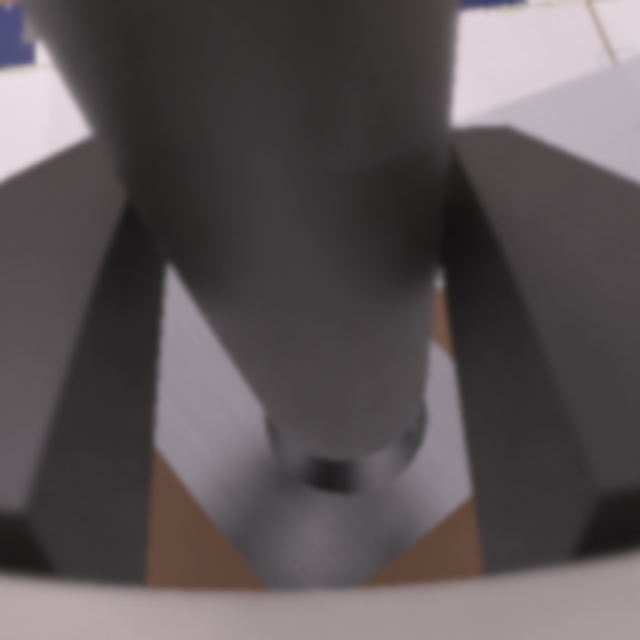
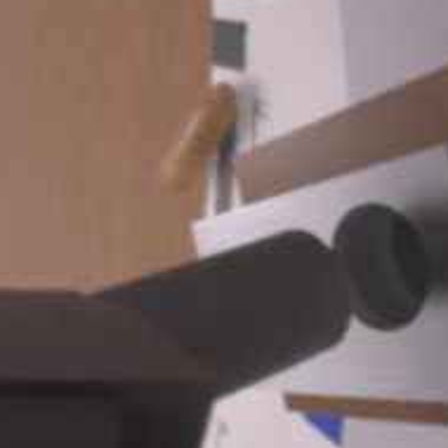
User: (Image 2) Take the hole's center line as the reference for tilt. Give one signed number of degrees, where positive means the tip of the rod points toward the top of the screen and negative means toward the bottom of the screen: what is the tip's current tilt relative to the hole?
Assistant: 4

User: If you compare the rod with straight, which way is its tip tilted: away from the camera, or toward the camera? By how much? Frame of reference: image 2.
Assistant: Toward the camera, 4 degrees

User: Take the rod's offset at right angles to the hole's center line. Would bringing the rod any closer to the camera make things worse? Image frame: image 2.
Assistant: No
